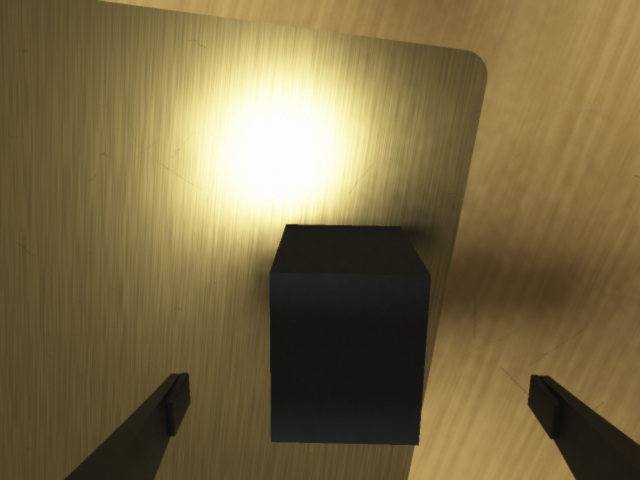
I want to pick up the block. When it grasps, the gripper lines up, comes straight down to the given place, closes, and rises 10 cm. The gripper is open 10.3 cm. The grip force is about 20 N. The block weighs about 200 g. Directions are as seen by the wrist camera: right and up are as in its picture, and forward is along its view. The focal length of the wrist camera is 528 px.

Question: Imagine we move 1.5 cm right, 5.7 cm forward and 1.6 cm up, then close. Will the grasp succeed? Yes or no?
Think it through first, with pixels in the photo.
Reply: Open fingertips: (261, 309) and (511, 310)
Their height above the table: 2.5 cm
Way in: clear.
The fingers overlap it by 4.5 cm from their tips.
Width at the pads: 5.0 cm
Once gripped, the pads press on it head-on.
Weight: about 200 g
Center of mass: (344, 320), 0.2 cm horizontally from the middle of where it's gripped
The pads can hold that.
Answer: Yes

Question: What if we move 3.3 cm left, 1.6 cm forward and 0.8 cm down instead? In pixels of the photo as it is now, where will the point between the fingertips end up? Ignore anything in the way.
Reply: (256, 399)

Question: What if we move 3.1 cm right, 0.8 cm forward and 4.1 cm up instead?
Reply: (452, 254)

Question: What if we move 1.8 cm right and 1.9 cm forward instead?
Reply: (406, 372)

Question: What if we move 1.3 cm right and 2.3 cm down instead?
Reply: (401, 463)

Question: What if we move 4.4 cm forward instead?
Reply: (350, 356)

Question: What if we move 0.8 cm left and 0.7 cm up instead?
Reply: (331, 365)

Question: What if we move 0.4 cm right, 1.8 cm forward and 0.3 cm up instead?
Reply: (367, 363)

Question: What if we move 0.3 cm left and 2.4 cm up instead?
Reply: (350, 310)
